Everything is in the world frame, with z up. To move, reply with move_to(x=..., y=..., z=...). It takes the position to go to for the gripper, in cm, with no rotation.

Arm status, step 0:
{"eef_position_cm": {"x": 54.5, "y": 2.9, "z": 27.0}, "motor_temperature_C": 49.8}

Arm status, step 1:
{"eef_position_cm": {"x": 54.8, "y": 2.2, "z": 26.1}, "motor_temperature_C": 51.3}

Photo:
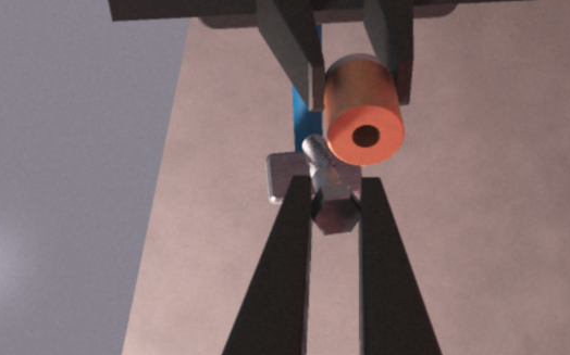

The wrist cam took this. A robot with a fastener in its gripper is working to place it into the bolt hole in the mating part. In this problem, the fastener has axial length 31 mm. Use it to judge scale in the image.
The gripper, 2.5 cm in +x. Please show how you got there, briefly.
Now at {"x": 54.8, "y": 2.2, "z": 26.1}
Move by {"x": 2.5, "y": 0.0, "z": 0.0}
x: 54.8 + 2.5 = 57.3
y: 2.2 + 0.0 = 2.2
z: 26.1 + 0.0 = 26.1
So: move_to(x=57.3, y=2.2, z=26.1)
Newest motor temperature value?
51.3 C
